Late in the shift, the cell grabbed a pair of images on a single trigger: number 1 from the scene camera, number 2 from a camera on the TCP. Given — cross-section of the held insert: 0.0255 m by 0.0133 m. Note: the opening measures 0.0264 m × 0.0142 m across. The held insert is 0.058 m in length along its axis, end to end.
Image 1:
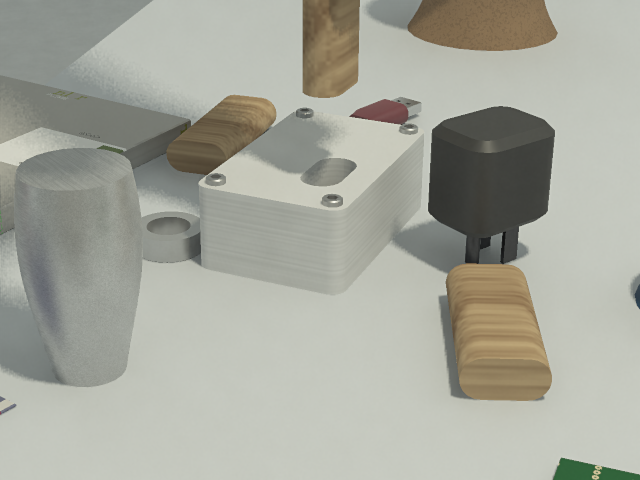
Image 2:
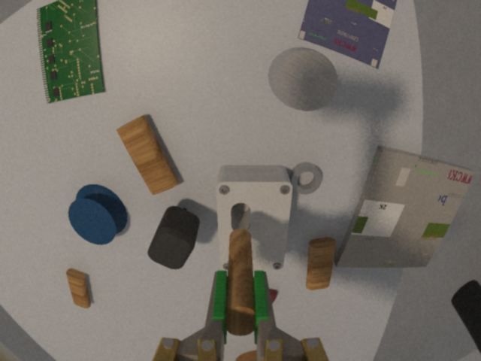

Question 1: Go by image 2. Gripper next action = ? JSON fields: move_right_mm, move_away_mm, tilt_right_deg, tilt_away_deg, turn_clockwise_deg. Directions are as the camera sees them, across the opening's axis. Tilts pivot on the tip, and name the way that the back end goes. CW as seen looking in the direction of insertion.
{"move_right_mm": 0.3, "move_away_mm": 0.3, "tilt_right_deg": 0, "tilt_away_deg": 0, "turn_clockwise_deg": 0}

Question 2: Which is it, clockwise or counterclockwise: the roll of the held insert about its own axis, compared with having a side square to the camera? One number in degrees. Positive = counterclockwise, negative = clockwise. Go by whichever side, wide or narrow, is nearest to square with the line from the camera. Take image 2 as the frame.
0
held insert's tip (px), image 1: [330, 85]
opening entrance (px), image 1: [328, 171]
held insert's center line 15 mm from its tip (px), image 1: [331, 40]
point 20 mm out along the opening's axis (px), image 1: [329, 115]
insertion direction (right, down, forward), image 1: [-0.01, 0.90, 0.43]
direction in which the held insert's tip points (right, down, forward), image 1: [-0.01, 0.90, 0.43]
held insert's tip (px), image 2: [240, 244]
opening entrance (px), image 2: [240, 218]
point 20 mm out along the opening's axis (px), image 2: [240, 235]
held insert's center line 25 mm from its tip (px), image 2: [240, 273]
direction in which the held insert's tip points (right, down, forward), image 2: [0.00, -0.44, 0.90]
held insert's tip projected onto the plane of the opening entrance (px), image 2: [240, 218]
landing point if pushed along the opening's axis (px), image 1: [329, 172]
